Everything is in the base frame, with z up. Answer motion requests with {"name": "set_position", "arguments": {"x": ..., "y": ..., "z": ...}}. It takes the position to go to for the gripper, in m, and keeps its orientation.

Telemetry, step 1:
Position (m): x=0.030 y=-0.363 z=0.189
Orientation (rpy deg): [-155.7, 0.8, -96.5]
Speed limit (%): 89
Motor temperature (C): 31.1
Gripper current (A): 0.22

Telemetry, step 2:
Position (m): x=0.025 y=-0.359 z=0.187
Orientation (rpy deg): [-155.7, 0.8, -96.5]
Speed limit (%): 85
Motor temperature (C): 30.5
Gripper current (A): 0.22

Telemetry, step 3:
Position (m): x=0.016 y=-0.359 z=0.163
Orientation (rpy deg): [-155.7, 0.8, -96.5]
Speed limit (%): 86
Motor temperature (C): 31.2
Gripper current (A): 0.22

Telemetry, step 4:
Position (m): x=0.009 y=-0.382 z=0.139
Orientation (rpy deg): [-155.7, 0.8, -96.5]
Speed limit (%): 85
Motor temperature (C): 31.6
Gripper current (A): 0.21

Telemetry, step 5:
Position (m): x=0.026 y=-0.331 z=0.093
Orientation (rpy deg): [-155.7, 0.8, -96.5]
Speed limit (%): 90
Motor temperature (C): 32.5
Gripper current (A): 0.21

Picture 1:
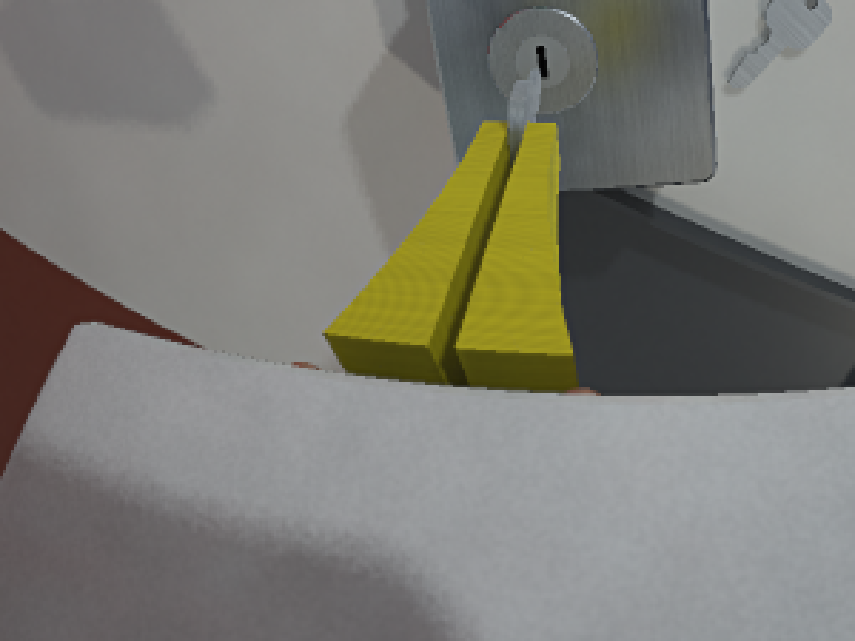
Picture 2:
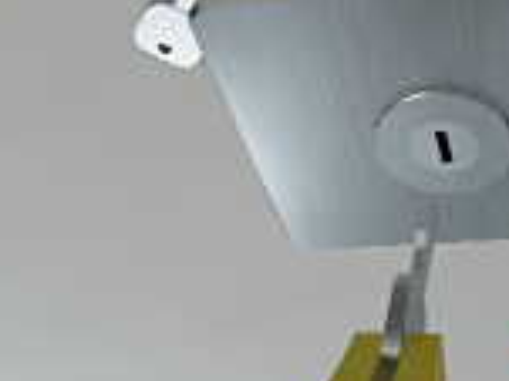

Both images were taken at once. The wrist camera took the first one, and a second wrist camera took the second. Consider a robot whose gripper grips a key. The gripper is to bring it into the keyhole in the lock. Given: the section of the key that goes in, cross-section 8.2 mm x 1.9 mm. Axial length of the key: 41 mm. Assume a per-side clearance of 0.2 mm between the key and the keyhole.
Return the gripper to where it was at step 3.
{"name": "set_position", "arguments": {"x": 0.016, "y": -0.359, "z": 0.163}}
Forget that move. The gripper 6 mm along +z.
{"name": "set_position", "arguments": {"x": 0.026, "y": -0.331, "z": 0.099}}
